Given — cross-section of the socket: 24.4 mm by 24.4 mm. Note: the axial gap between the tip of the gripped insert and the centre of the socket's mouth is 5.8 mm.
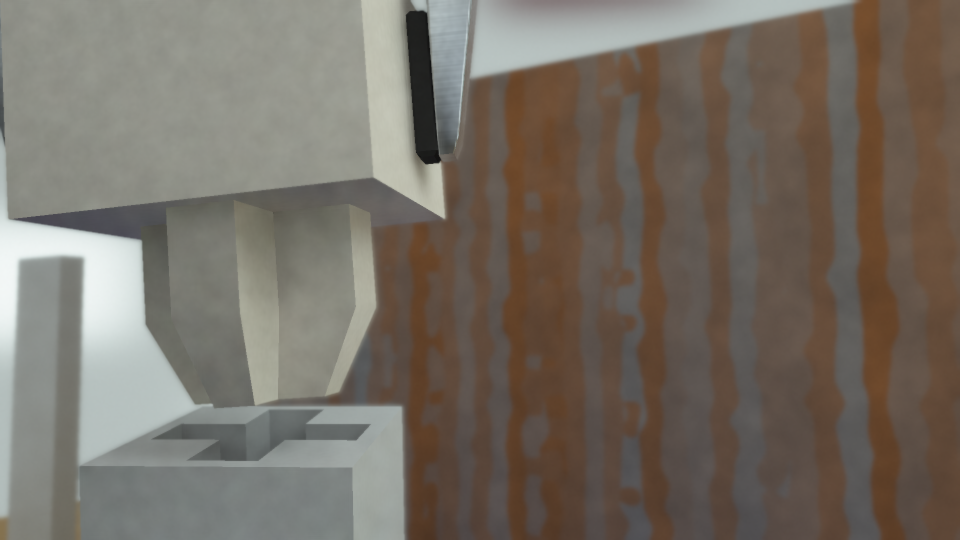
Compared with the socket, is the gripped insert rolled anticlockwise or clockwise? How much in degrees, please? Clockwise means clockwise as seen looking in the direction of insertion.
clockwise, 5°
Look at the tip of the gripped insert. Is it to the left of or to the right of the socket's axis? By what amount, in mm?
right, 0.5 mm
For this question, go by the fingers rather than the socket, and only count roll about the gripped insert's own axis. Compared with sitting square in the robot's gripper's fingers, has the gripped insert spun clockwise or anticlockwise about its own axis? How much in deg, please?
clockwise, 5°
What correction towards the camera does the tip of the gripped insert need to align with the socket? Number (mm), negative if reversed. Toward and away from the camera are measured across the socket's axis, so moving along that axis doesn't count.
-9.4
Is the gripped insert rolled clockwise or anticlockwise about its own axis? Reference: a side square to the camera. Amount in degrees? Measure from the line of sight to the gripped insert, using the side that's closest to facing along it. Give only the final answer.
clockwise, 26°
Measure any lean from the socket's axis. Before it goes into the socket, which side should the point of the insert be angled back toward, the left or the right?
It should be angled back toward the left.
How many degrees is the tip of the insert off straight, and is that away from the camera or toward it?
7°, toward the camera
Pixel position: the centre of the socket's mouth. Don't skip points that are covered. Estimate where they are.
x=264, y=431
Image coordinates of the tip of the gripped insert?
x=267, y=398
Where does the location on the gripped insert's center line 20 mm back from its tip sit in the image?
x=257, y=216
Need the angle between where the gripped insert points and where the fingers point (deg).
0°
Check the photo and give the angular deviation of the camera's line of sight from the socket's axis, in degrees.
77°
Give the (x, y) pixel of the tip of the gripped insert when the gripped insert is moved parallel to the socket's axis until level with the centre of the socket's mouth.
x=269, y=451
